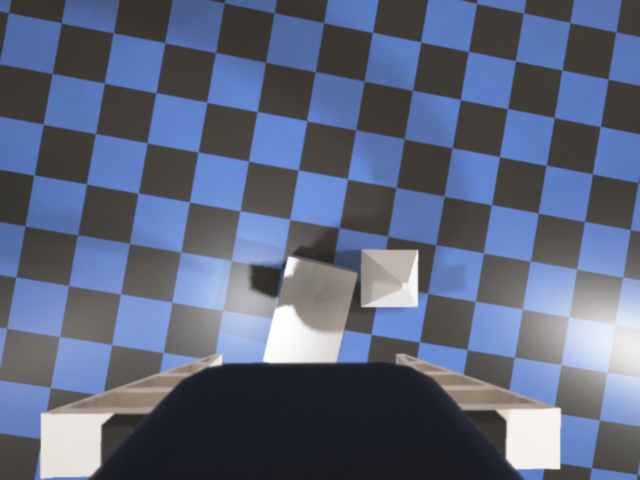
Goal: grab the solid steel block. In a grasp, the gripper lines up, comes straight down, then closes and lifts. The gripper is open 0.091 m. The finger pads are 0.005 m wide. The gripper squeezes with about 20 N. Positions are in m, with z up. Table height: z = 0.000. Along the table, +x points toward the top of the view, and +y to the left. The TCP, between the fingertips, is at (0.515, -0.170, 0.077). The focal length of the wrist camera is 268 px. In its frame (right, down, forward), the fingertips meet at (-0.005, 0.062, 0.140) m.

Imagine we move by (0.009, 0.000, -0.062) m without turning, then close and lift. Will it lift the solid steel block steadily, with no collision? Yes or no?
Yes

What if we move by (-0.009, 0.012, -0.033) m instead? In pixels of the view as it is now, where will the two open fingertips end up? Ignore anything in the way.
(219, 351) and (361, 351)

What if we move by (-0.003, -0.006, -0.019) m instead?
(242, 350) and (394, 349)

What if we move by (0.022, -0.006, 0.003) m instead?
(231, 318) and (408, 318)

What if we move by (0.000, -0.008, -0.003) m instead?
(237, 356) and (407, 356)

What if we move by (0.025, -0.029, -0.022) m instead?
(282, 301) and (431, 301)

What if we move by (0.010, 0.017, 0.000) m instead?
(189, 340) and (364, 340)

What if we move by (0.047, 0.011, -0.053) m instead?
(230, 261) and (357, 262)
